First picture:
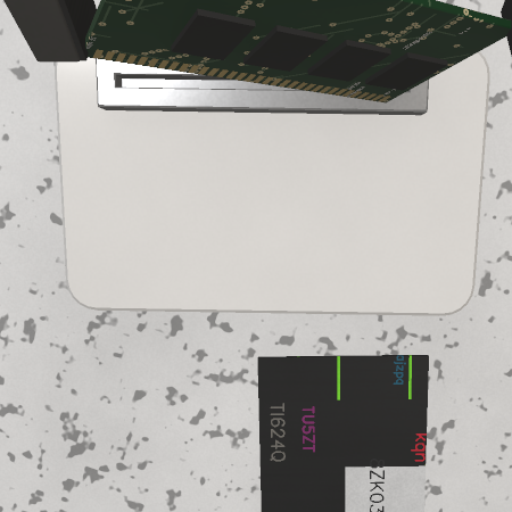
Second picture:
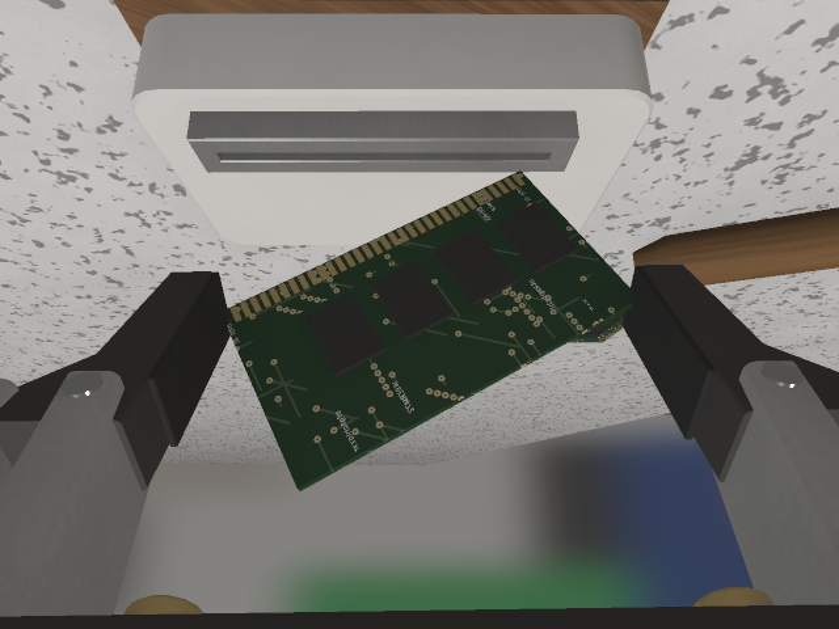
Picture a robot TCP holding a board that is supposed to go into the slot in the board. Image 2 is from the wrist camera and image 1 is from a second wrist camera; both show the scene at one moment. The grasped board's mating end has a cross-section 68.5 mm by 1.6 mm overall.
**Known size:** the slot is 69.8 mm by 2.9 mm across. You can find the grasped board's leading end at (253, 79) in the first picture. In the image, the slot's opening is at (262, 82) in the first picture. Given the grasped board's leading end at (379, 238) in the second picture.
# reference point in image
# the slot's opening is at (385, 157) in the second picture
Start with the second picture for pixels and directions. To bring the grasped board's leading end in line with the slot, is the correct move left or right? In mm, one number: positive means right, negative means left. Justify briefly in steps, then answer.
Leading end at (379, 238), slot at (385, 157)
Gap along the axis ≈ 17.8 mm
Pushed straight in, it lands at (380, 163)
Its miss has a component of 4.3 px left
Scale that way ≈ 4.72 px/mm
Offset = 4.3 / 4.72 = 0.9 mm
Answer: 0.9
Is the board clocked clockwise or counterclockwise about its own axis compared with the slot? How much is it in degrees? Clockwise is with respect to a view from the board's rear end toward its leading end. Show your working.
Across its leading end, its midline runs from (227, 310) to (514, 175)
Matched to the slot, that would run from (227, 308) to (514, 176)
So it's rolled about 1° counterclockwise
Answer: counterclockwise, 1°
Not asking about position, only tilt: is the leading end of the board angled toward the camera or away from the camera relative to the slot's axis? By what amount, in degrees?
away, 16°
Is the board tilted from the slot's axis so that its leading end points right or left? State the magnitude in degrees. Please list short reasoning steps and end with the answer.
Leading end at (379, 238)
30 mm back along its center line: (455, 351)
If it were straight, that would be at (377, 383)
The difference has a component of 75.7 px right
At about 5.46 px/mm, that's 75.7 / 5.46 = 13.9 mm
Its rear end leans asin(13.9 / 30) = 28° that way, so its leading end points left
Answer: left, 28°
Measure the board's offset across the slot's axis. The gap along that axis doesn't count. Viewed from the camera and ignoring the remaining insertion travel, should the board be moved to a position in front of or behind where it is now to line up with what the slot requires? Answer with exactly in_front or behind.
in_front
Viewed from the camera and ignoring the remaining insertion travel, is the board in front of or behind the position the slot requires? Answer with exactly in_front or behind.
behind
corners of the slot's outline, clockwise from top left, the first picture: (115, 74), (409, 78), (409, 91), (115, 86)
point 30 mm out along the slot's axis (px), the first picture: (254, 55)
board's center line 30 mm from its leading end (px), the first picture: (329, 11)
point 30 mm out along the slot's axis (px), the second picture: (383, 290)
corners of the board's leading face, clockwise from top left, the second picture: (226, 308), (515, 172), (514, 177), (229, 312)
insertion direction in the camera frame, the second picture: [-0.01, -0.95, 0.32]
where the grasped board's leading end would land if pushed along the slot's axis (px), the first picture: (258, 92)
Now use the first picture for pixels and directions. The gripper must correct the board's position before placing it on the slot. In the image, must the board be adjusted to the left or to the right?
To the right
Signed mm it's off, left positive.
1.1 mm
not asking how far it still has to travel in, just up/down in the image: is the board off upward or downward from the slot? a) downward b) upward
a
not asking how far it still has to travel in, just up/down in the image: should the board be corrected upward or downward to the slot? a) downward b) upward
b
